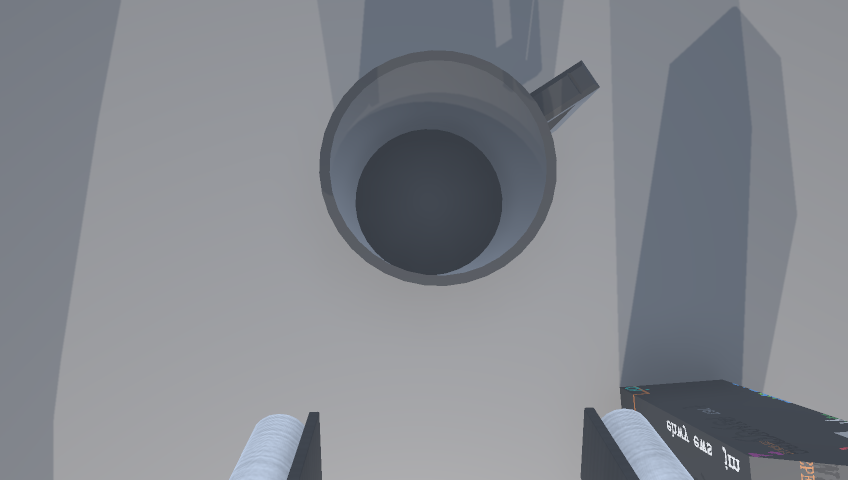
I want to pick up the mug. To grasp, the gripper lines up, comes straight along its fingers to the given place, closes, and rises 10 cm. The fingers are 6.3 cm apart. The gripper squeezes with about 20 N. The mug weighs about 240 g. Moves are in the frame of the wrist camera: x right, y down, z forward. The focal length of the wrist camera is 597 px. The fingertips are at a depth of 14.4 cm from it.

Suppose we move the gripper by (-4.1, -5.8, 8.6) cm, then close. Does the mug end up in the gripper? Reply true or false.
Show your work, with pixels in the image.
Open fingertips: (254, 218) and (418, 217)
Their height above the table: 6.8 cm
Way in: clear.
The fingers overlap it by 3.5 cm from their tips.
Width at the pads: 1.1 cm
Once gripped, the pads press on it about 10° from head-on.
Weight: about 240 g
Center of mass: (444, 182)
The pads can hold that.
Answer: true

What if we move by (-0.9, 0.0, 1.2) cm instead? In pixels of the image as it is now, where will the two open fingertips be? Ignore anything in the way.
(294, 431) and (536, 427)

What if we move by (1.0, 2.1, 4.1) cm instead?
(377, 466) and (579, 463)

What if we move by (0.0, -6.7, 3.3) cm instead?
(340, 180) and (552, 179)

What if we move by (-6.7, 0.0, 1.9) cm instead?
(87, 422) and (319, 419)
